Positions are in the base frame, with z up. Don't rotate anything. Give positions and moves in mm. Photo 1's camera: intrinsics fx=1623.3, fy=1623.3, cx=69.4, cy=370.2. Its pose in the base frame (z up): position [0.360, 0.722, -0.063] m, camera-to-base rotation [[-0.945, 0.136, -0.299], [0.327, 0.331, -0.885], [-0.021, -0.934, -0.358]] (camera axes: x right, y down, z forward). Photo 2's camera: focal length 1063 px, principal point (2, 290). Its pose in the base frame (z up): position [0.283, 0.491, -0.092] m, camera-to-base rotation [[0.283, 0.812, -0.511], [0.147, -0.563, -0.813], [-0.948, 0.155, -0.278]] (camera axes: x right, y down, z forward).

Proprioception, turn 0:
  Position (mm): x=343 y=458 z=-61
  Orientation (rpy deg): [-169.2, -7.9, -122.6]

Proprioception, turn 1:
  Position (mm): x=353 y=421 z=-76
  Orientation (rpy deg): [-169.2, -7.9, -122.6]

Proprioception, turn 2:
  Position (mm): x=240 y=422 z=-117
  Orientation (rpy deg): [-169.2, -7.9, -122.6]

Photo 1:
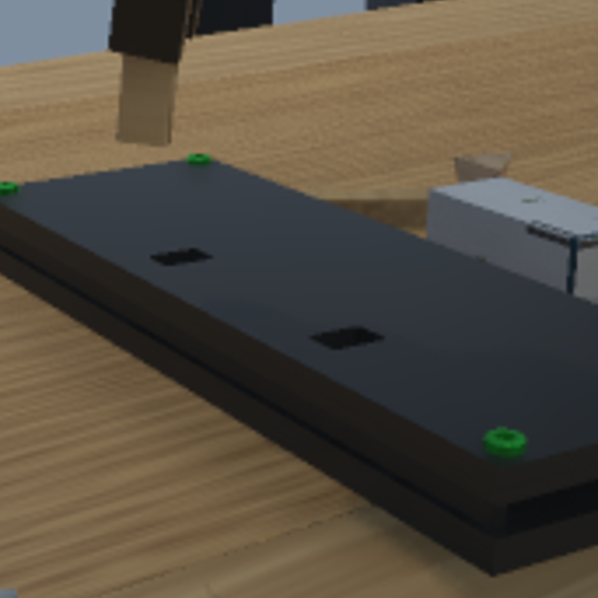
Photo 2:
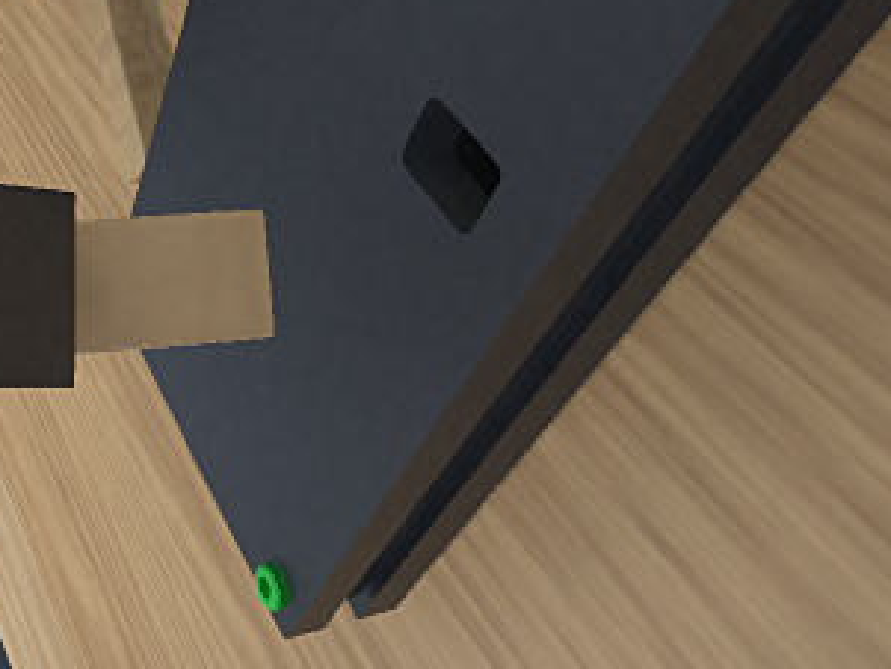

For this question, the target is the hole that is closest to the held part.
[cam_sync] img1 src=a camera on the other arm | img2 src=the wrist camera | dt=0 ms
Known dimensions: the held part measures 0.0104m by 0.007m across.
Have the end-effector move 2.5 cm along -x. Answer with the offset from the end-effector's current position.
x=-25 y=0 z=0

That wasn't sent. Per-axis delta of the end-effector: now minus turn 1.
x=-113 y=1 z=-41
